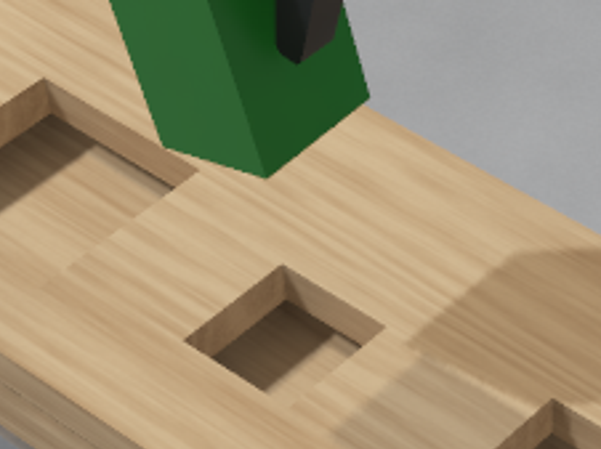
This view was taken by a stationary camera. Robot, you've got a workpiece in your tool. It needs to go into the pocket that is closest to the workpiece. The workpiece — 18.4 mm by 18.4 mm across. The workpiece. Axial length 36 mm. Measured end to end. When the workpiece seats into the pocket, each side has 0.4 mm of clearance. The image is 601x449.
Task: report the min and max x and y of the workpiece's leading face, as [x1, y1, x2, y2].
[162, 71, 371, 181]

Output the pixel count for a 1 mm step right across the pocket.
7.5

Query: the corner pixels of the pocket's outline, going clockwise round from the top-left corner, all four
(182, 340), (282, 263), (387, 326), (288, 407)

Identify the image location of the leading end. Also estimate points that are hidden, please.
(266, 124)

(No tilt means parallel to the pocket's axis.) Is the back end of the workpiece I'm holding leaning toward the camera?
No.

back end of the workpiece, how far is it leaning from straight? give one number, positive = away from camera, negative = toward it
+10°

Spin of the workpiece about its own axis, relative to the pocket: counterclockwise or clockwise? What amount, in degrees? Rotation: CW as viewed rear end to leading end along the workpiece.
counterclockwise, 1°

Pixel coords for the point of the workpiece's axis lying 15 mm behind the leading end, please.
(230, 12)

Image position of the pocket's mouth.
(284, 333)

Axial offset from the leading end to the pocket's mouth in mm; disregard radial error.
34 mm

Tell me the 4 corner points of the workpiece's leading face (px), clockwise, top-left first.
(162, 148), (265, 71), (371, 99), (267, 181)

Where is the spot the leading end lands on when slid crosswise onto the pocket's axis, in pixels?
(261, 128)

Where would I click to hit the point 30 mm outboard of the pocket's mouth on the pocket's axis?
(264, 157)

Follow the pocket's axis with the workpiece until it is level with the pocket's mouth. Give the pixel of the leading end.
(289, 329)

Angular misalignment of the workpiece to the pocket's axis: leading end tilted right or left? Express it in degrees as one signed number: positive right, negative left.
10

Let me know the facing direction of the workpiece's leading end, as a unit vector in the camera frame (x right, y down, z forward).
[0.21, 0.70, 0.68]
